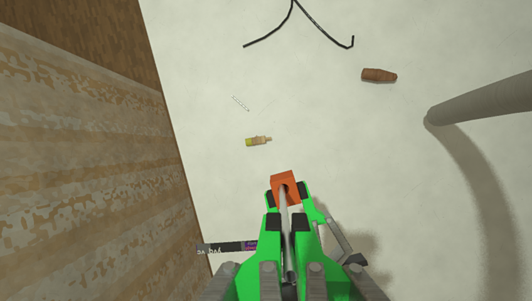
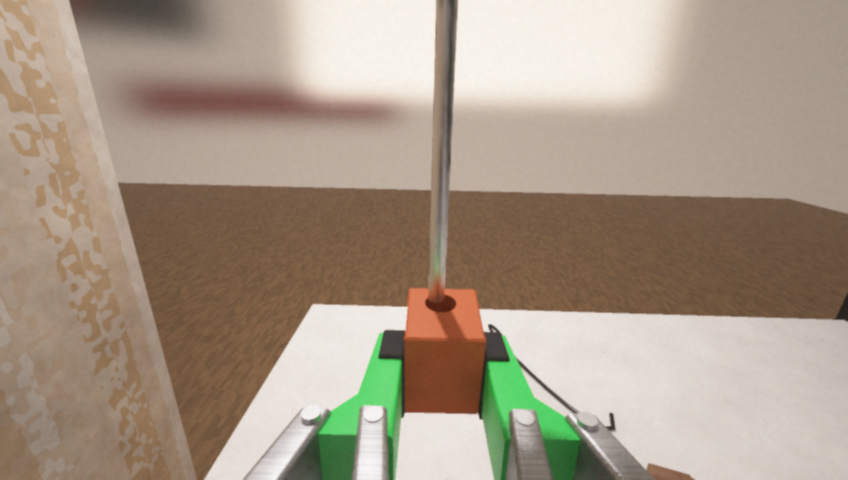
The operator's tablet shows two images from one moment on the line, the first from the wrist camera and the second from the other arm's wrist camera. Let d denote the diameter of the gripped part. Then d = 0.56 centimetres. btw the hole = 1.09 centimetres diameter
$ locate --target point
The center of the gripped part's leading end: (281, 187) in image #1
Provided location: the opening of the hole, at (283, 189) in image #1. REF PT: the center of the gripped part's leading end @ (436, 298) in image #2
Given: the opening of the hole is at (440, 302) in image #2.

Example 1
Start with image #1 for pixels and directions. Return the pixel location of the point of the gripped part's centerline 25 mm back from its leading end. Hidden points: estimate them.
(282, 195)
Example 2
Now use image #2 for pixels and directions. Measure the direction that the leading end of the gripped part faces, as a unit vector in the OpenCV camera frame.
[-0.02, 0.90, 0.44]
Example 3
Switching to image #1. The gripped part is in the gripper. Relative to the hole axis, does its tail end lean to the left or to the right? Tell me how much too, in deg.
0 degrees
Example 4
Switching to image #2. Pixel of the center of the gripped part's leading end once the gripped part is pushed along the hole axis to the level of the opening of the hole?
(436, 298)
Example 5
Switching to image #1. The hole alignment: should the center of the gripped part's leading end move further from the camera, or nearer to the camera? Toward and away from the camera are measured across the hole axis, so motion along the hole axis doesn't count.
Further
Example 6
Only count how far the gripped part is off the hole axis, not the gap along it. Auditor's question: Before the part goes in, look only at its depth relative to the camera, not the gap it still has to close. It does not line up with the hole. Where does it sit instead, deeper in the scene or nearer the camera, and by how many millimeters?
Nearer the camera, 2.3 mm
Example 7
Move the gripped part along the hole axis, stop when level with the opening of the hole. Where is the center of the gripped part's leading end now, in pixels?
(281, 187)
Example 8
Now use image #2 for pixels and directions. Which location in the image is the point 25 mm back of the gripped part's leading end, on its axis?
(438, 233)
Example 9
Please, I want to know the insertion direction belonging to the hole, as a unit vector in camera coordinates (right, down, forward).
[-0.02, 0.90, 0.44]
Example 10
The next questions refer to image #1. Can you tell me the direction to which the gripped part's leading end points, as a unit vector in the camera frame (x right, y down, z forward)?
[0.04, -0.13, 0.99]
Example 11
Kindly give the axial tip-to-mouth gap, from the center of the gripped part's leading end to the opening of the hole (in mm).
0.2 mm
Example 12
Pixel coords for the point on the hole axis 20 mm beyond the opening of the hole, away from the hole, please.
(284, 195)
